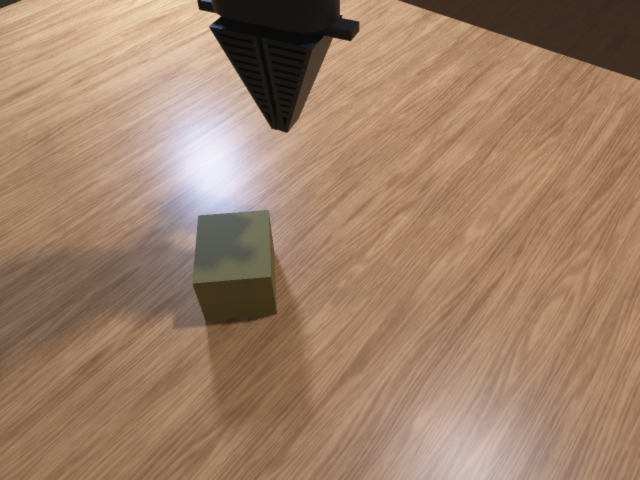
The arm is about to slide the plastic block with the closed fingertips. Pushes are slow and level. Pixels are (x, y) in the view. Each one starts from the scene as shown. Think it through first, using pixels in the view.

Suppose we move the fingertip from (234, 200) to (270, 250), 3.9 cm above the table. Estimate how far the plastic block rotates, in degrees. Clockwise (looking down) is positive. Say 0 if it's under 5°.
Center of mass: (237, 264)
Looking along the push, its line passes 2.4 cm left of the center of mass.
Pushing on the left turns it clockwise.
Answer: 45

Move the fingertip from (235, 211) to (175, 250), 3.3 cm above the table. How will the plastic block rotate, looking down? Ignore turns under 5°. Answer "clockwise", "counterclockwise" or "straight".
Center of mass: (237, 264)
Looking along the push, its line passes 4.0 cm right of the center of mass.
Pushing on the right turns it counterclockwise.
Answer: counterclockwise

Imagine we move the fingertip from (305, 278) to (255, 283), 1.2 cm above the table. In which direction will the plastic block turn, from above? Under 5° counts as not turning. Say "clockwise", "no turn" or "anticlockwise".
Center of mass: (237, 264)
Looking along the push, its line passes 1.0 cm left of the center of mass.
Pushing on the left turns it clockwise.
Answer: clockwise

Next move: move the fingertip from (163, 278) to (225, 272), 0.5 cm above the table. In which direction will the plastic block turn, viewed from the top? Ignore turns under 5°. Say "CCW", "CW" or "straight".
Center of mass: (237, 264)
Looking along the push, its line passes 0.8 cm left of the center of mass.
Pushing on the left turns it clockwise.
Answer: CW

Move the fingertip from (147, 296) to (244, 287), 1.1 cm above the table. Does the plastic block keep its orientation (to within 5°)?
Center of mass: (237, 264)
Looking along the push, its line passes 1.3 cm right of the center of mass.
Pushing on the right turns it counterclockwise.
Answer: No
